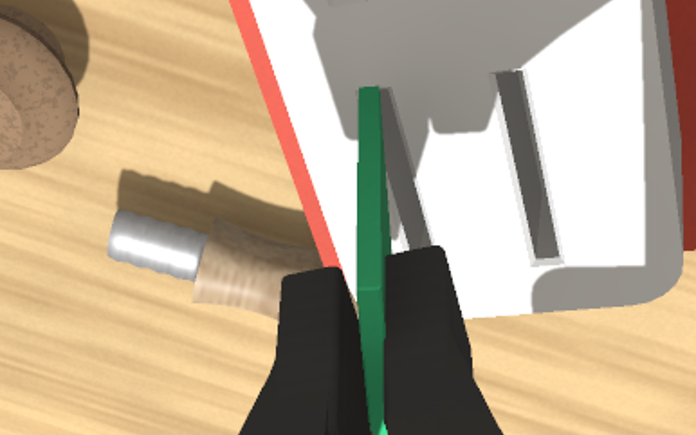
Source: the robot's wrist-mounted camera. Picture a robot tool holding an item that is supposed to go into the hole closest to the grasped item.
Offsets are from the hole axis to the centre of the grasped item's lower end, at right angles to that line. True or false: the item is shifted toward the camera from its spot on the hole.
True
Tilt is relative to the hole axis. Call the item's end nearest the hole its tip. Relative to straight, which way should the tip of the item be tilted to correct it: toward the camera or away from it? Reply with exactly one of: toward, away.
toward
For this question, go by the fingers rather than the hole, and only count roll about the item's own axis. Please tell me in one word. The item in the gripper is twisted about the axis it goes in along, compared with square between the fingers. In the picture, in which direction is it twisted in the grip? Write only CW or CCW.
CW
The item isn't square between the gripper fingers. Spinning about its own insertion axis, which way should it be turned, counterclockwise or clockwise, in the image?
counterclockwise
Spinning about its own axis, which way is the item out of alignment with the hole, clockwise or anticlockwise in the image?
It's out clockwise.
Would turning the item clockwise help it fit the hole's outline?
No.
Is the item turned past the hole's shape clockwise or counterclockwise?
clockwise
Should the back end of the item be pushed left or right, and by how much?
Left, 7.9°
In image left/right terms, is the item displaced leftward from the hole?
Yes
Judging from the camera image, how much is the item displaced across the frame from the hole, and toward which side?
2.7 mm toward the left
